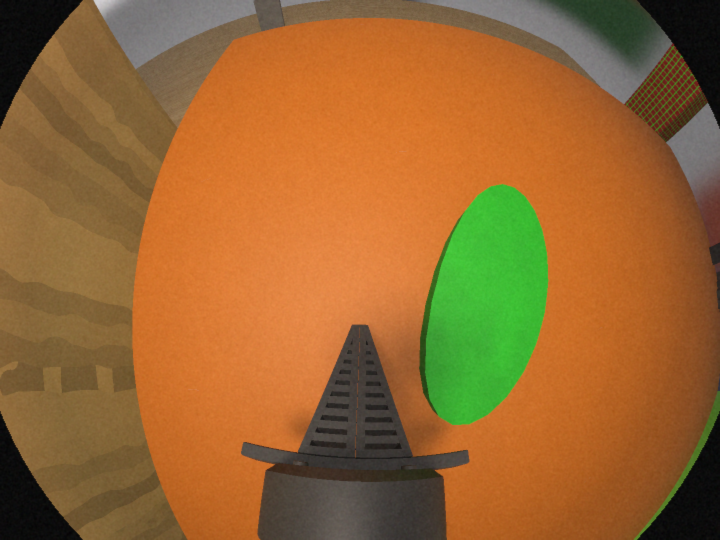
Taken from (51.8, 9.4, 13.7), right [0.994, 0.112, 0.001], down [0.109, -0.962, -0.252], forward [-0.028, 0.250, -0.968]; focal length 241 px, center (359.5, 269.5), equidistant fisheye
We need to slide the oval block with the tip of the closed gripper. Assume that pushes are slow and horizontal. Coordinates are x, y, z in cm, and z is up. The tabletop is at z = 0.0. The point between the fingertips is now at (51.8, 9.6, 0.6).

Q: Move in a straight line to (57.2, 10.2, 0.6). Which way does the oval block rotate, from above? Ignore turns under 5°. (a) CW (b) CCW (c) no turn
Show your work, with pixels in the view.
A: The push goes from (359, 329) to (454, 325).
In the view, it goes mostly right.
The center of mass is at (493, 292).
The push's line passes below the center of mass.
Pushing right, below the center of mass, turns it counterclockwise.
Answer: b
